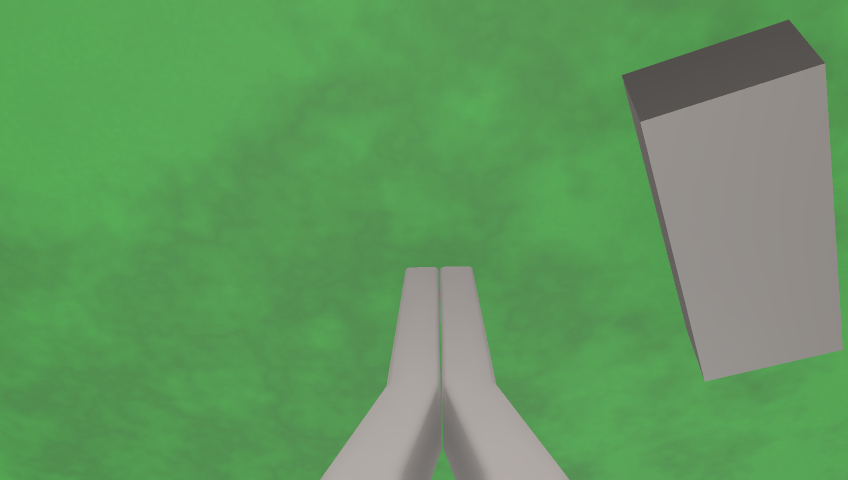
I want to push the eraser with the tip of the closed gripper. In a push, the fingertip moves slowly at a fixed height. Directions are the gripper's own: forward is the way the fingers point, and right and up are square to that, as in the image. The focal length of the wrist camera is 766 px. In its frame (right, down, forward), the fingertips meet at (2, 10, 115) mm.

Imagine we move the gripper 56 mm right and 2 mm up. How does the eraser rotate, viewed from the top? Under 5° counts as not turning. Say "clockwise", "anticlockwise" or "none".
anticlockwise

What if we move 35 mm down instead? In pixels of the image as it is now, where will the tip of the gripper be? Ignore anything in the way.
(442, 439)

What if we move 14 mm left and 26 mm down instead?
(361, 408)
